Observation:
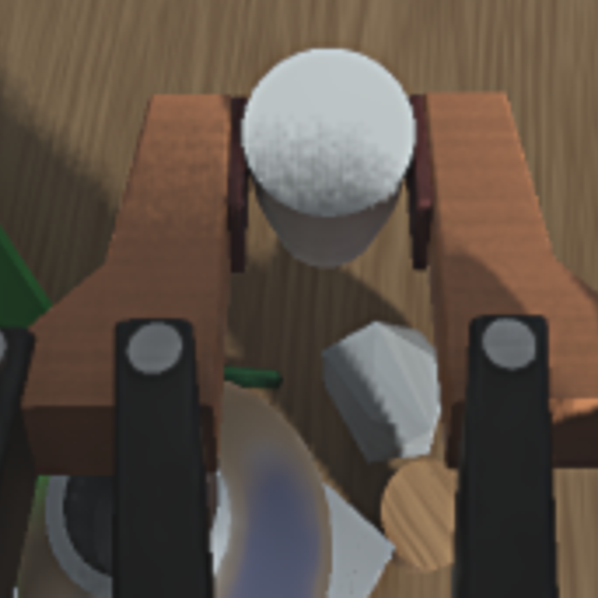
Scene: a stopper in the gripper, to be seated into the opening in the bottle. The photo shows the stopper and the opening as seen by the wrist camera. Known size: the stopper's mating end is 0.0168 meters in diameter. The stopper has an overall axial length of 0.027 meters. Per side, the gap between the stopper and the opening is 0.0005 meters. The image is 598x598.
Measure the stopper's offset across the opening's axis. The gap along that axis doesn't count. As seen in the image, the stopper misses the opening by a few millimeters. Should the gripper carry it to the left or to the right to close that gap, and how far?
To the left, 24.7 mm
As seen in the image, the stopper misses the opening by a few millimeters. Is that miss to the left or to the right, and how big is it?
To the right, 24.7 mm
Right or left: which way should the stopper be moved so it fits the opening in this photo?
left
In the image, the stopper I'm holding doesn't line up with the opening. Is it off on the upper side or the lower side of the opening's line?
upper
